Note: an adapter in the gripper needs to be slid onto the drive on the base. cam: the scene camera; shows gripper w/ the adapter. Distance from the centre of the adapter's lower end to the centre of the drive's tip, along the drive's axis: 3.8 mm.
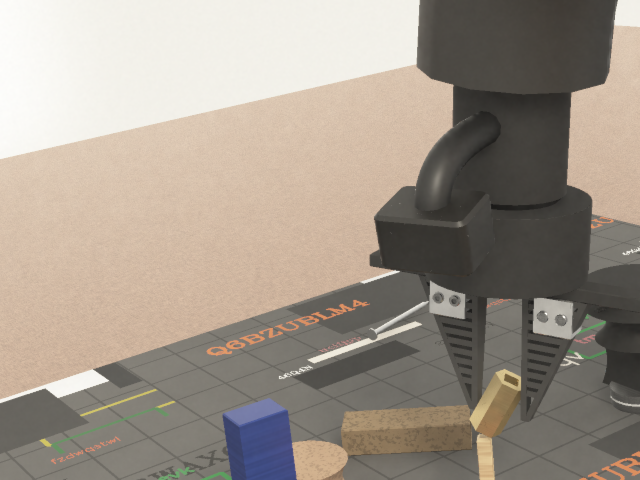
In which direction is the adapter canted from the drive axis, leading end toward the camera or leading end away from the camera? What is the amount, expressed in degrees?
Away, 8°
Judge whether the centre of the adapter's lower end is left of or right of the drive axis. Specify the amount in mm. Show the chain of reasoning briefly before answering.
Leading end at [484, 427], drive at [483, 435]
Gap along the axis ≈ 3.8 mm
Pushed straight on, it lands at [485, 434]
Its miss has a component of 1.5 px right
Scale that way ≈ 2.24 px/mm
Offset = 1.5 / 2.24 = 0.7 mm
Final answer: Right, 0.7 mm
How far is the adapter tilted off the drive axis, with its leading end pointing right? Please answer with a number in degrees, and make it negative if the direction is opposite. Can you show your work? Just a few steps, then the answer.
Leading end at [484, 427]
20 mm back along its center line: [504, 392]
If it were straight, that would be at [481, 386]
The difference has a component of 22.2 px right
At about 2.28 px/mm, that's 22.2 / 2.28 = 9.7 mm
Its back end leans asin(9.7 / 20) = 29° that way, so its leading end points left
Final answer: -29
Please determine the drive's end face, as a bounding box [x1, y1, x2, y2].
[477, 433, 489, 438]
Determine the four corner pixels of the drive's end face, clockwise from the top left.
[478, 433], [489, 433], [489, 438], [477, 438]
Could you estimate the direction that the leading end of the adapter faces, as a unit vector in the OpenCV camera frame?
[-0.38, 0.82, 0.43]
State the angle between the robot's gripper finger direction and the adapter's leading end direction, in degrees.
25°
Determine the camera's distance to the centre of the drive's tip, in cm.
57.7 cm
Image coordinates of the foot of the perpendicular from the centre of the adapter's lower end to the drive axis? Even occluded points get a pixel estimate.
[483, 428]
